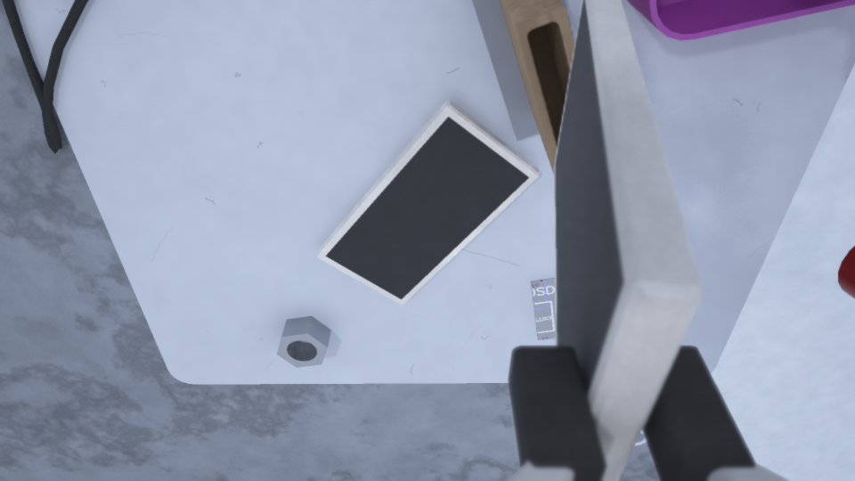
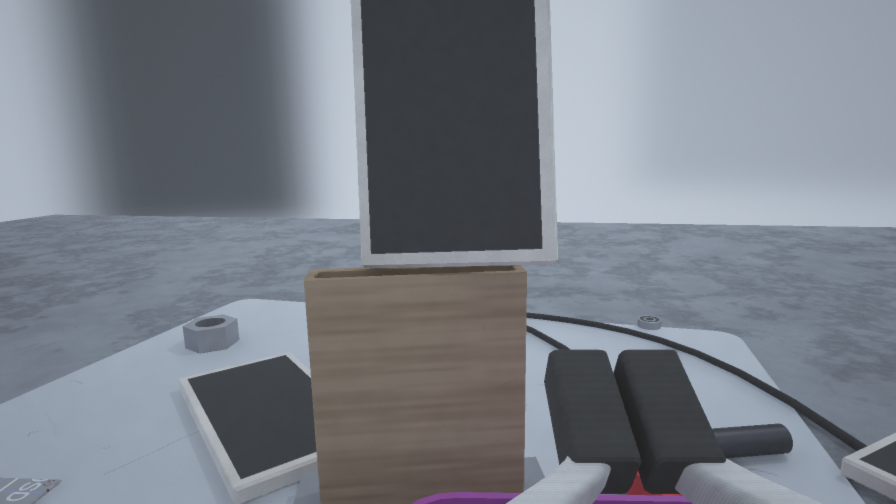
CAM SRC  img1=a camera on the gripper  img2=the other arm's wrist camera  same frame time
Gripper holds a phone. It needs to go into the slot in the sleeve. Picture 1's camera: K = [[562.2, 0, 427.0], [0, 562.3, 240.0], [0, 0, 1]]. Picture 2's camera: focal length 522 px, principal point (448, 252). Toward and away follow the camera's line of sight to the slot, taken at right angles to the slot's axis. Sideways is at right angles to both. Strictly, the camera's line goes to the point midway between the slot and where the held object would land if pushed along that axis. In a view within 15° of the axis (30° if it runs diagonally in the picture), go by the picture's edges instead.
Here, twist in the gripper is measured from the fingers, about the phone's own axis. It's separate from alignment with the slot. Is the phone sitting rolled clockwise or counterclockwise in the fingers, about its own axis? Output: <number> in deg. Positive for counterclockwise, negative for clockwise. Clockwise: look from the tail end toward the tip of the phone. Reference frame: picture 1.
0
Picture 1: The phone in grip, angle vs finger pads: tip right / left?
Right
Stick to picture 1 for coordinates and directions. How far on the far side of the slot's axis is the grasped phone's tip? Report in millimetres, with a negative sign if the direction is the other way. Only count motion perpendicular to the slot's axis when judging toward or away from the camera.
-12
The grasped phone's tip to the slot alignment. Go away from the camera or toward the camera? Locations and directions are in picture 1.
Away
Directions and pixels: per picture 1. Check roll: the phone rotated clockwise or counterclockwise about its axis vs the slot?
Clockwise
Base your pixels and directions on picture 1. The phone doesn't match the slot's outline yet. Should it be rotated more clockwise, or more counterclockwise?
It should be rotated more counterclockwise.
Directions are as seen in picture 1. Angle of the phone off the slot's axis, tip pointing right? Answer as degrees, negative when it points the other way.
10
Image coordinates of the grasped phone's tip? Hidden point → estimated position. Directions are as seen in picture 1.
(580, 82)
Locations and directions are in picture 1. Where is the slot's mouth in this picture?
(566, 121)
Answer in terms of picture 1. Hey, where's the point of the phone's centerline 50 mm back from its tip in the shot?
(588, 165)
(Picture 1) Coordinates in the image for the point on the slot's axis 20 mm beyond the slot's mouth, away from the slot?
(578, 148)
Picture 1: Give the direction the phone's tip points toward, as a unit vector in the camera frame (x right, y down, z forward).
[0.16, -0.65, 0.74]
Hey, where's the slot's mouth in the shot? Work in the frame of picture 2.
(416, 270)
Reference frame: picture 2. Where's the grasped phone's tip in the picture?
(456, 265)
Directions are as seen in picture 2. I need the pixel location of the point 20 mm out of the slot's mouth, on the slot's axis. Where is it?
(414, 214)
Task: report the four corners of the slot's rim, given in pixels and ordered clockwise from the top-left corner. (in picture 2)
(318, 270), (510, 263), (516, 270), (313, 278)
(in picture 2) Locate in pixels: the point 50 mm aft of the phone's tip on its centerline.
(451, 118)
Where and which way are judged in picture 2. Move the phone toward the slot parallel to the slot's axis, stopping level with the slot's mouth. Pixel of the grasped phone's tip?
(456, 273)
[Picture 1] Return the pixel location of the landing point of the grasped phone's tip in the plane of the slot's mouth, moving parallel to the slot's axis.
(578, 79)
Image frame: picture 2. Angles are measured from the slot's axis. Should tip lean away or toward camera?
away
